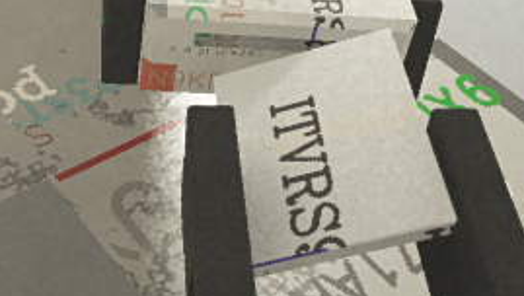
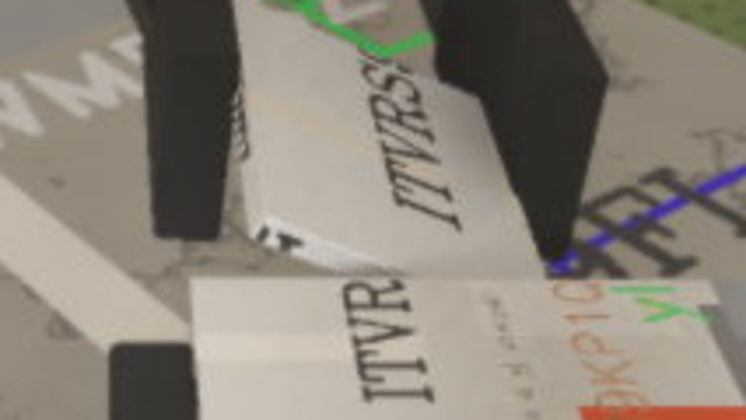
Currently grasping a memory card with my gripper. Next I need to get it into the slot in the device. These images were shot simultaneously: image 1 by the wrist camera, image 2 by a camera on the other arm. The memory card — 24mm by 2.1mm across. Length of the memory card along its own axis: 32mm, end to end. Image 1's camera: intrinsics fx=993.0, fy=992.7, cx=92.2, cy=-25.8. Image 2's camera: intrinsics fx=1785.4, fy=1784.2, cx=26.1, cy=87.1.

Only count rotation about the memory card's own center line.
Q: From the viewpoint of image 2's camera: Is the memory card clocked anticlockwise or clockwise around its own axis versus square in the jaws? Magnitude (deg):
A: clockwise, 22°
